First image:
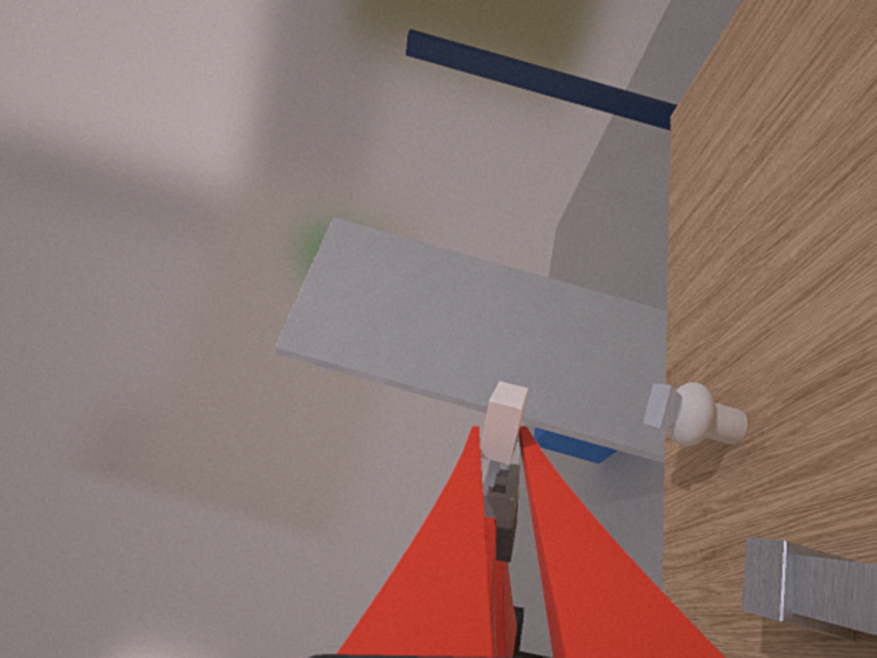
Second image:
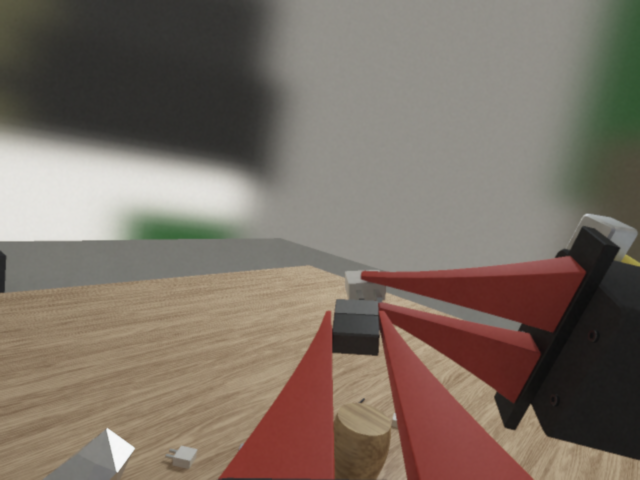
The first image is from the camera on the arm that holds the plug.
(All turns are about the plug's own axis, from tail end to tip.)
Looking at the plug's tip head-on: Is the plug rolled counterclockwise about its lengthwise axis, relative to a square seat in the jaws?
Yes

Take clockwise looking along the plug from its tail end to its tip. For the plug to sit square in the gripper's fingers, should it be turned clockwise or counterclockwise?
Counterclockwise
